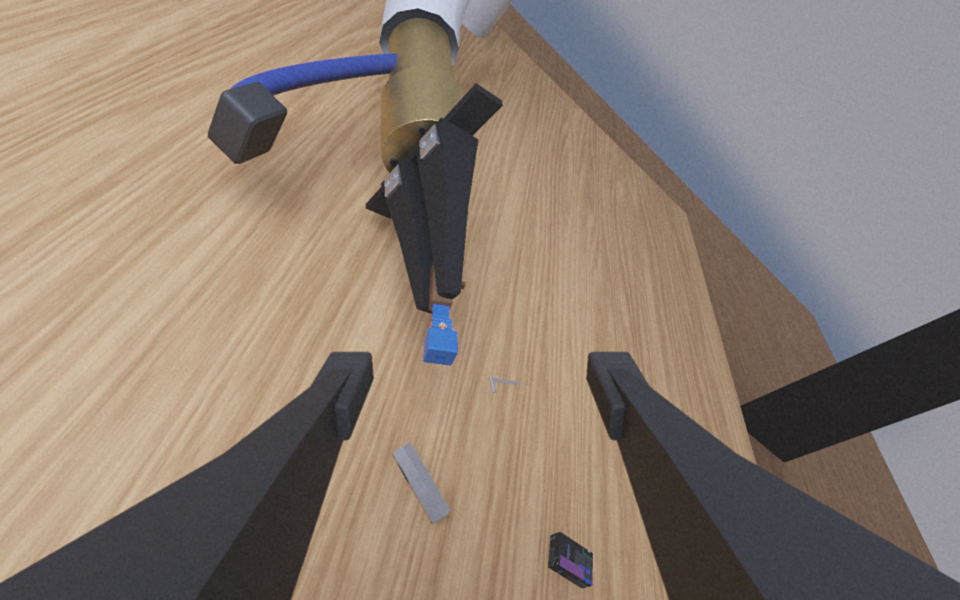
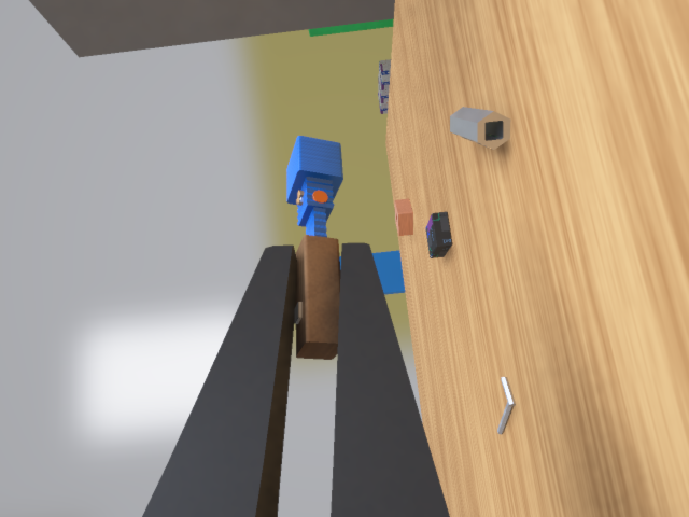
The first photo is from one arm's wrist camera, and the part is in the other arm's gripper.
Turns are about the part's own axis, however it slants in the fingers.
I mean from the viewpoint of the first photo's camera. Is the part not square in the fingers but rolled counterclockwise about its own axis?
Yes
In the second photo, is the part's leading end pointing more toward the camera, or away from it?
Away
